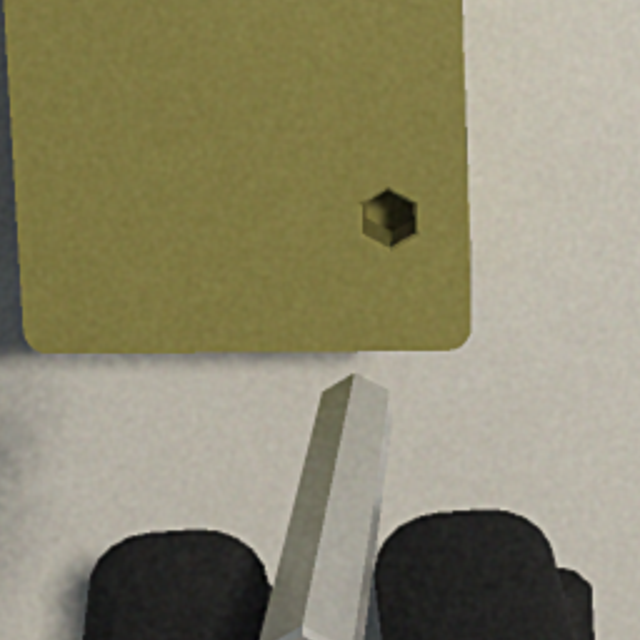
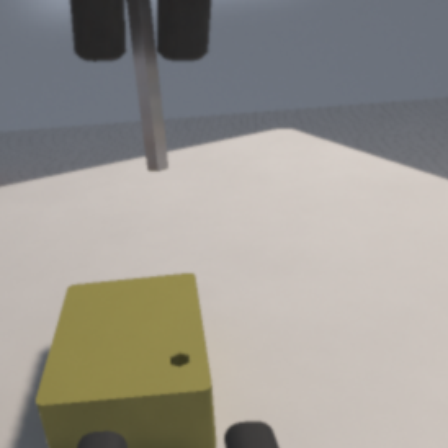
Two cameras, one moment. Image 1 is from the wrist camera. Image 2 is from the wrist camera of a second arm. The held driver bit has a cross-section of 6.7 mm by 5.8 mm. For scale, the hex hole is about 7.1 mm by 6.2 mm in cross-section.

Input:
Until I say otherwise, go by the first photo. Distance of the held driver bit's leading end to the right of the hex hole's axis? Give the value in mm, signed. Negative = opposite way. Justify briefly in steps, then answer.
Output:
Tip at [357, 408], hex hole at [388, 219]
Gap along the axis ≈ 64.4 mm
Pushed straight in, it lands at [389, 219]
Its miss has a component of 0.8 px to the right
Scale that way ≈ 8.46 px/mm
Offset = 0.8 / 8.46 = 0.1 mm
So: 0.1
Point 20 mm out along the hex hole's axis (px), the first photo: [380, 265]
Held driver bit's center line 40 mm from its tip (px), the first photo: [317, 615]
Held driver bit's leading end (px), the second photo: [158, 168]
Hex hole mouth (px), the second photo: [179, 359]
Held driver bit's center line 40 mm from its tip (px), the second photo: [139, 5]
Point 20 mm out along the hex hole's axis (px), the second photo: [173, 307]
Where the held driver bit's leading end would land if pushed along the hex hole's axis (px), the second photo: [179, 359]
